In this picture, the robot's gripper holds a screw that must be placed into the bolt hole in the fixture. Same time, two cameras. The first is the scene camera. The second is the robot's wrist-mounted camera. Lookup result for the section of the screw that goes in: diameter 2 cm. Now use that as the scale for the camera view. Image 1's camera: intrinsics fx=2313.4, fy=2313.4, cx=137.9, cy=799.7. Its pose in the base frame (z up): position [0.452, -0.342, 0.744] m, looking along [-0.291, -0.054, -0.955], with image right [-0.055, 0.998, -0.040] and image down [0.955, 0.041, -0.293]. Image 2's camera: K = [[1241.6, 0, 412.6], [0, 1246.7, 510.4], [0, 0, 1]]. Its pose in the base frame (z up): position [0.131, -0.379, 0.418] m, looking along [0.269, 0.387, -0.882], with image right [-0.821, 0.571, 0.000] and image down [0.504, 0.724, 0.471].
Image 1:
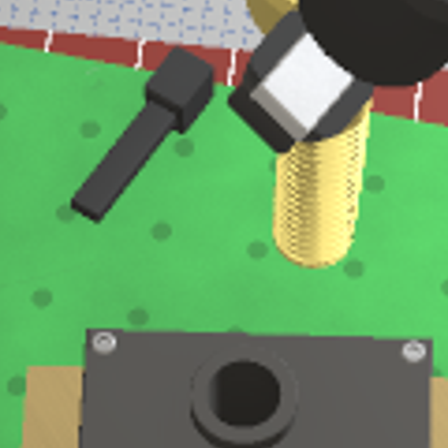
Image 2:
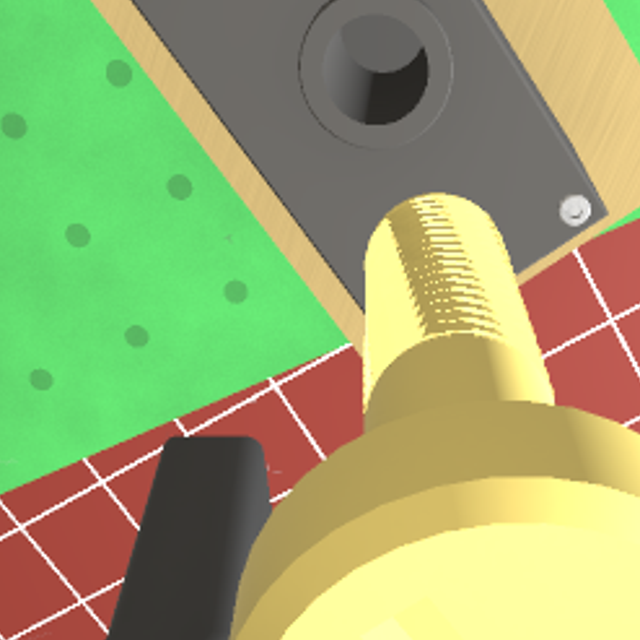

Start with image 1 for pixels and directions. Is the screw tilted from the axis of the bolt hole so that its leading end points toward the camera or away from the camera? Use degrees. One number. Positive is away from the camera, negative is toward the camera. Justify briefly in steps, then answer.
If it were straight, the screw would be seen about 31° from end-on
It's seen about 32° from end-on
Its back end leans 32 - 31 = 1° away from the camera, so its leading end points toward the camera
Final answer: -1
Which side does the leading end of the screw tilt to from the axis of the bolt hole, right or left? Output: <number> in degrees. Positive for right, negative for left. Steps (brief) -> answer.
Leading end at (312, 234)
30 mm back along its center line: (319, 163)
If it were straight, that would be at (317, 165)
The difference has a component of 2.8 px right
At about 4.38 px/mm, that's 2.8 / 4.38 = 0.6 mm
Its back end leans asin(0.6 / 30) = 1° that way, so its leading end points left
Final answer: -1
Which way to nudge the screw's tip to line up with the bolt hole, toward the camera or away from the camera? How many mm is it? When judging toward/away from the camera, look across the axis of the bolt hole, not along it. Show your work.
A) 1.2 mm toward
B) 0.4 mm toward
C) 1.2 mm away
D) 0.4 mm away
Leading end at (312, 234), bolt hole at (243, 394)
Gap along the axis ≈ 82.2 mm
Pushed straight in, it lands at (303, 391)
Its miss has a component of 3.8 px away from the camera
Scale that way ≈ 3.29 px/mm
Offset = 3.8 / 3.29 = 1.2 mm
Final answer: A
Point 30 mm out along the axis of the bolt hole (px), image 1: (244, 341)
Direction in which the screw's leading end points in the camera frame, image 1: [0.02, 0.31, 0.95]
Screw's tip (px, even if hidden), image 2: (435, 260)
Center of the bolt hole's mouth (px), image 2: (375, 70)
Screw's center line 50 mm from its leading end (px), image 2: (457, 405)
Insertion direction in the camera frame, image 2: [0.00, -0.47, 0.88]
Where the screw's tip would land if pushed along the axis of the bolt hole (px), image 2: (428, 138)
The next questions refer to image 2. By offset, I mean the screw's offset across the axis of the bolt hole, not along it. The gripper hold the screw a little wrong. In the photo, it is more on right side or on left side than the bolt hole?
Right side
